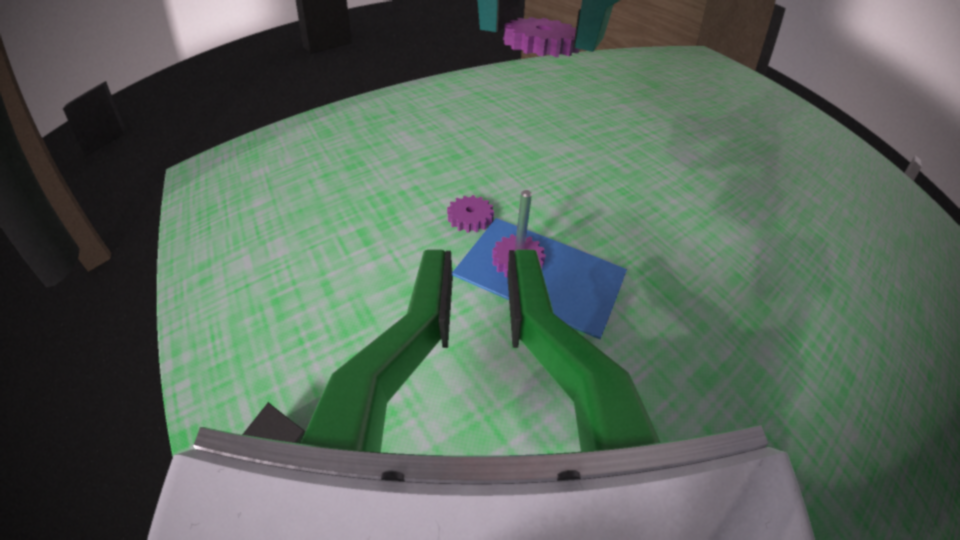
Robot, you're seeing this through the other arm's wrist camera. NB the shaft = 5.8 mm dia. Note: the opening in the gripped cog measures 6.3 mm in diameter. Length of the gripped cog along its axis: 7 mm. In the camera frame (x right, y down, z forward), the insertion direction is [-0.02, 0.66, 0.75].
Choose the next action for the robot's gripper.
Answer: Swing the gripped cog's back end 3° further from the camera, pivoting on its lower end. Move the gripped cog 1 mm further from the camera. Then slide it straight on.
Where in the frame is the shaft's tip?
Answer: (526, 192)
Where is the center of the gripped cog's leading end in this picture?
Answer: (542, 43)
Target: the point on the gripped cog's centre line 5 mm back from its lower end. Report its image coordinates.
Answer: (543, 32)
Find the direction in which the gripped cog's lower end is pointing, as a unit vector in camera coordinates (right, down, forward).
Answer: [-0.02, 0.62, 0.79]
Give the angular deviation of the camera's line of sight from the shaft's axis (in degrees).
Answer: 53
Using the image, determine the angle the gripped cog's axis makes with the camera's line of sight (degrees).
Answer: 71
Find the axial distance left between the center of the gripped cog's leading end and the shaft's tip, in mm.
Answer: 78
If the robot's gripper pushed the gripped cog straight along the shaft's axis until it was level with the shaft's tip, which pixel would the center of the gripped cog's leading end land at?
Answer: (526, 193)
